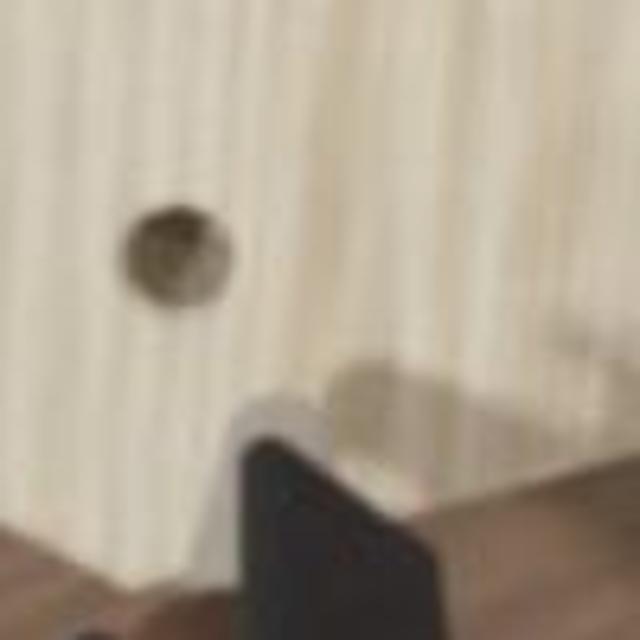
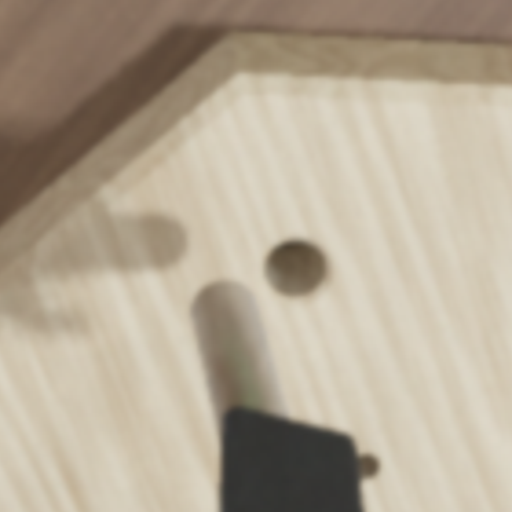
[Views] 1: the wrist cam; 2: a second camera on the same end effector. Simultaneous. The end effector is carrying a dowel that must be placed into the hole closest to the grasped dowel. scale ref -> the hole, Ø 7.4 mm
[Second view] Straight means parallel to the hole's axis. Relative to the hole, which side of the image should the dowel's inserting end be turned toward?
Right
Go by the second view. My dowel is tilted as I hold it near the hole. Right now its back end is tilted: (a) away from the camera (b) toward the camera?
a
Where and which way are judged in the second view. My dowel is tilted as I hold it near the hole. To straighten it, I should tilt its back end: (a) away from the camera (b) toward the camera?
b
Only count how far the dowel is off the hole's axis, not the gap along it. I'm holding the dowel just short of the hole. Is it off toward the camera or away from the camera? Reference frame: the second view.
It's off toward the camera.
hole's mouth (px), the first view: (179, 262)
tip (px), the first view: (280, 448)
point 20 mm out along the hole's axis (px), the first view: (163, 380)
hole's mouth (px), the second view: (295, 271)
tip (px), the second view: (223, 308)
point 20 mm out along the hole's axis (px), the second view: (311, 357)
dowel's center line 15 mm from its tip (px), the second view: (244, 390)
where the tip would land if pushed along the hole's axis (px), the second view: (218, 248)
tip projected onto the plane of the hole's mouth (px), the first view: (283, 355)
